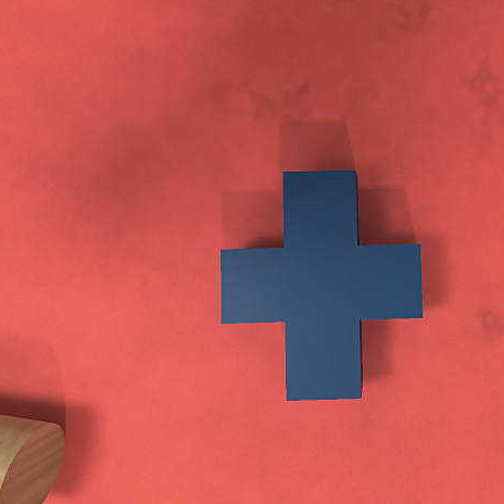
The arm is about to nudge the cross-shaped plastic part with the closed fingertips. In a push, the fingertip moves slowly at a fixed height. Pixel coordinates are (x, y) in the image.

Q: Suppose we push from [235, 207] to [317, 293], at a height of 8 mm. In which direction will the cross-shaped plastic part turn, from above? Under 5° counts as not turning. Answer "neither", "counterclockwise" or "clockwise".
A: counterclockwise
